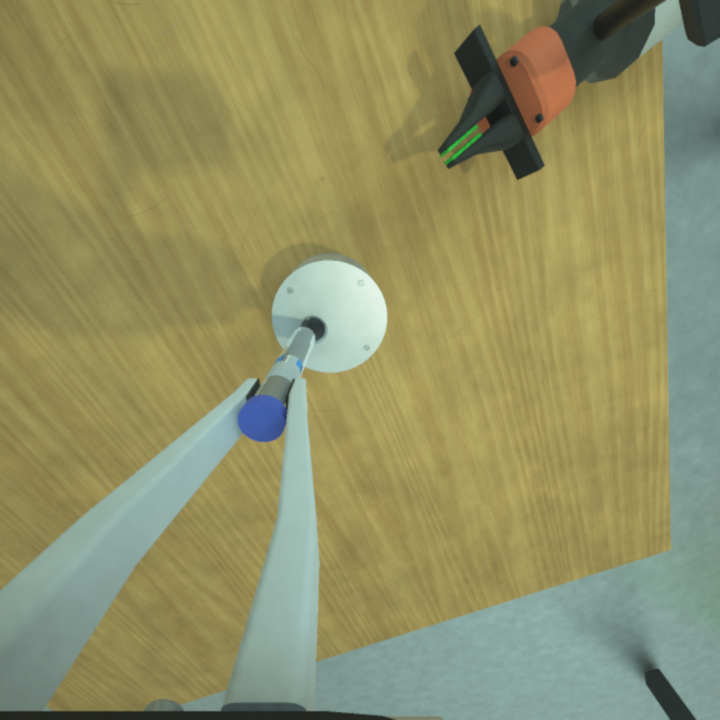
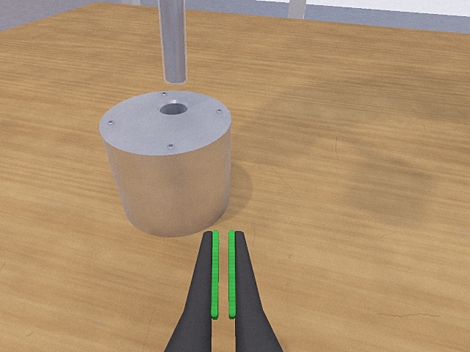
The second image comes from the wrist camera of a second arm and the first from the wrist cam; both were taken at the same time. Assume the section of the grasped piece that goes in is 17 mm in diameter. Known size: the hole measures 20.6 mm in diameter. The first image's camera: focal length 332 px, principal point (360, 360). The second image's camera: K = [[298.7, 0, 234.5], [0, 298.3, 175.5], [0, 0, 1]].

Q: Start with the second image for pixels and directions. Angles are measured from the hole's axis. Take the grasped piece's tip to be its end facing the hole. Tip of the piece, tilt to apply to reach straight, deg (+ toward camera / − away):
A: -2.7°

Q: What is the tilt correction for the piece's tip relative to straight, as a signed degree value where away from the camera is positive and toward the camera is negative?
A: +2.7°

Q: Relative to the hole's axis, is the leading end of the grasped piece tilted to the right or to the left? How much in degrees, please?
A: left, 2.9°

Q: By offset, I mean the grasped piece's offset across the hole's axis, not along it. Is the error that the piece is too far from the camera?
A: Yes

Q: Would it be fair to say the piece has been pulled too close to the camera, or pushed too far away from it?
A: pushed
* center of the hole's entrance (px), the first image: (312, 330)
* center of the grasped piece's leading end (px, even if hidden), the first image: (304, 337)
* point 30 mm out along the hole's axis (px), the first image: (309, 342)
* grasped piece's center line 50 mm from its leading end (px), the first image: (291, 362)
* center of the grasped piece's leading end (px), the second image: (175, 81)
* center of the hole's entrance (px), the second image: (173, 107)
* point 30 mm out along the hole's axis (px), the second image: (168, 67)
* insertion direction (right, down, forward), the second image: [-0.02, 0.77, 0.64]
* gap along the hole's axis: 18.7 mm
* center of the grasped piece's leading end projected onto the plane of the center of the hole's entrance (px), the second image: (178, 104)
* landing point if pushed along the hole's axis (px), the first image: (306, 330)

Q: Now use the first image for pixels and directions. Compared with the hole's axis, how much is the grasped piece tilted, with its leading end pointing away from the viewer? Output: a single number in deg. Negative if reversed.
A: -1.1
